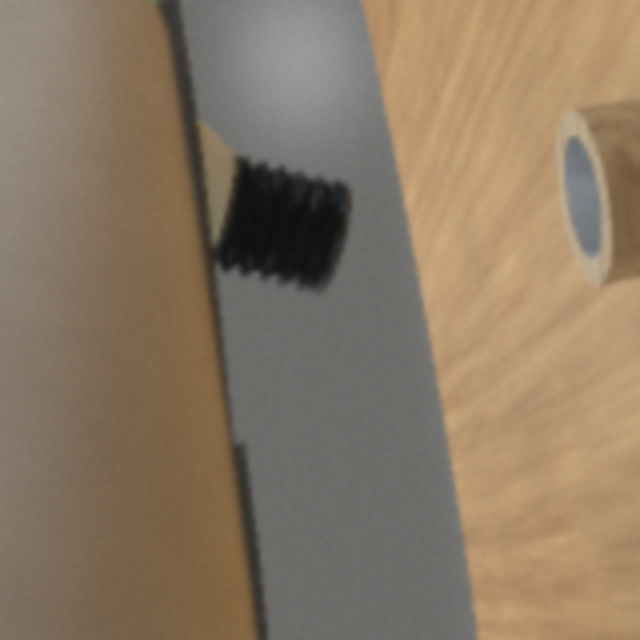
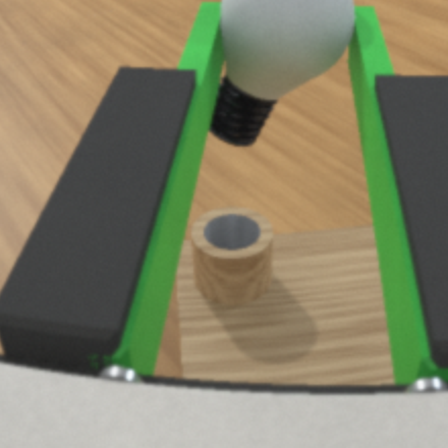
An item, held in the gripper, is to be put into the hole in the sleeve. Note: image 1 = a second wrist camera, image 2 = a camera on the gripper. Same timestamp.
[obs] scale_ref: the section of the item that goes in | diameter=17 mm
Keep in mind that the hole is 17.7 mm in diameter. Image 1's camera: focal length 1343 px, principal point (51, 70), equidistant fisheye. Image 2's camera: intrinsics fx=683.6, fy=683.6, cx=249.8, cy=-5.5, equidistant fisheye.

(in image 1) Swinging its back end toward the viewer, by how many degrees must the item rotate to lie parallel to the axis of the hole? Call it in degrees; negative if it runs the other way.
-10
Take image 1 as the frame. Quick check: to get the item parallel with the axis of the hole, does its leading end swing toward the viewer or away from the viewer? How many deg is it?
toward, 10 degrees
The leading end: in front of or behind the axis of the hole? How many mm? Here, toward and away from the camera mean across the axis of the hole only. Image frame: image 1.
behind, 2.2 mm
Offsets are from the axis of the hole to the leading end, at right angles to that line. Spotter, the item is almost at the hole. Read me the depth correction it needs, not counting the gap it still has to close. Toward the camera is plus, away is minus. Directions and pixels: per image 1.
+2.2 mm
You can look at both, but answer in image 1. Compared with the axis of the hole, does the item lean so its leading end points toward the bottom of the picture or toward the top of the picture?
down
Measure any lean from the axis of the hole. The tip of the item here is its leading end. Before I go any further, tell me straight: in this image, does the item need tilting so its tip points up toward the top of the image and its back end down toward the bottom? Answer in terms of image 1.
Yes
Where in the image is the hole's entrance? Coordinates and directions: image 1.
(582, 197)
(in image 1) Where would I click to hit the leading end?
(332, 239)
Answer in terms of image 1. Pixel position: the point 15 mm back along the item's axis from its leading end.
(230, 213)
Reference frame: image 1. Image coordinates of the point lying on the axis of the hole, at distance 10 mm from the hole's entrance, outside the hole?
(515, 209)
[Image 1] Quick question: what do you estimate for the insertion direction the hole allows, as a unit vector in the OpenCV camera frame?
[0.98, -0.16, -0.10]
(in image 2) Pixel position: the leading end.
(229, 129)
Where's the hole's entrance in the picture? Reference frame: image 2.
(232, 231)
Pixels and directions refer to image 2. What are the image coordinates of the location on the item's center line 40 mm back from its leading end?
(290, 10)
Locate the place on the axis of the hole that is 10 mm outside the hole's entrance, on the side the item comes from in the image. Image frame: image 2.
(231, 206)
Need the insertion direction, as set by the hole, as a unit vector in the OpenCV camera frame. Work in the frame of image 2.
[0.00, 0.94, 0.35]
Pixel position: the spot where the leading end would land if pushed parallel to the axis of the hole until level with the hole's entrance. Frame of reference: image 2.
(230, 227)
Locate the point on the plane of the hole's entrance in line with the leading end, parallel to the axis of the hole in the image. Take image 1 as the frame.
(578, 196)
